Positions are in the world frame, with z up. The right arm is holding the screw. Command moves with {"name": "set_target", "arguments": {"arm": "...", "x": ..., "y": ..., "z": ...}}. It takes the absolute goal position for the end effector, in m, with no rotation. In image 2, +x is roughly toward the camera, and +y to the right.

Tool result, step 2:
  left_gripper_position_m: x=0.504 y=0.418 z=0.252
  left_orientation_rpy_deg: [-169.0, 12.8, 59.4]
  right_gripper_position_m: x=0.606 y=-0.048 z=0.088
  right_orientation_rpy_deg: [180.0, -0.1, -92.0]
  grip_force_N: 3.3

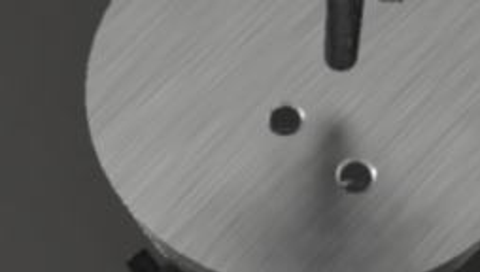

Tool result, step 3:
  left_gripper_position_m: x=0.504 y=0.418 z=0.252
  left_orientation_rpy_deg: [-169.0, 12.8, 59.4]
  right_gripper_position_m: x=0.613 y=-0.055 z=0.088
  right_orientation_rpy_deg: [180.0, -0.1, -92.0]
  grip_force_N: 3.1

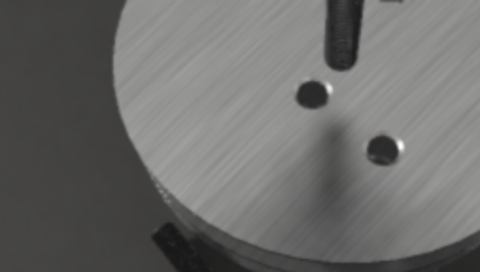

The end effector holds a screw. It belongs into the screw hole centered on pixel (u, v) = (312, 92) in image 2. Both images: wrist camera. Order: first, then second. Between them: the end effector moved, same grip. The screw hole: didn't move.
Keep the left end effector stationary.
{"name": "set_target", "arguments": {"arm": "left", "x": 0.504, "y": 0.418, "z": 0.252}}
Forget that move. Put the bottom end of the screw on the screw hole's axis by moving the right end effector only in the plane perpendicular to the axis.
{"name": "set_target", "arguments": {"arm": "right", "x": 0.612, "y": -0.061, "z": 0.088}}
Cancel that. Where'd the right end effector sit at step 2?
x=0.606 y=-0.048 z=0.088
